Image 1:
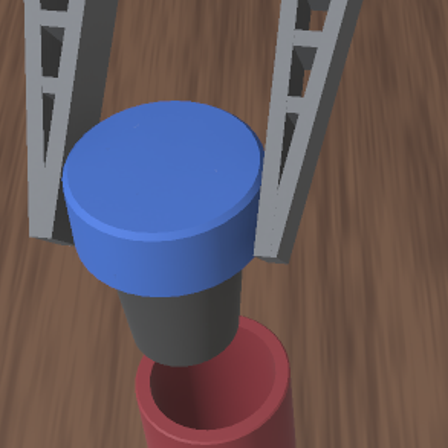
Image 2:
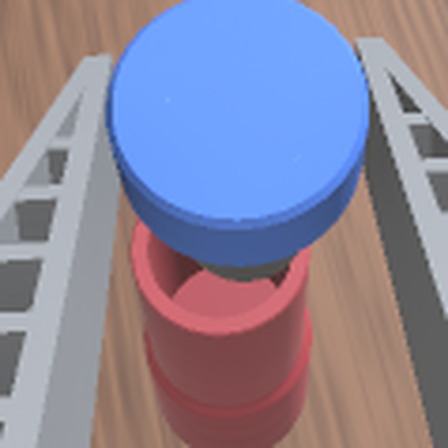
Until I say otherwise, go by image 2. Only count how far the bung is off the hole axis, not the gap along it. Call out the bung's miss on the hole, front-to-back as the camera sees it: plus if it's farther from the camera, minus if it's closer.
-1.7 mm
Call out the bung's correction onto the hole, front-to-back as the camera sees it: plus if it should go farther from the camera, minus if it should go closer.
+1.7 mm
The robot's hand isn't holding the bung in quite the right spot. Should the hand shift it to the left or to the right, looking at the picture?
It should shift it to the left.
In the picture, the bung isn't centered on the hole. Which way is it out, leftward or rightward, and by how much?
Rightward, 4.5 mm
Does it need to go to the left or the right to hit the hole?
left
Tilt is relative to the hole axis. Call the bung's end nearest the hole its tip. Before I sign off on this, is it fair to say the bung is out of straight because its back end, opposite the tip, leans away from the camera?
No
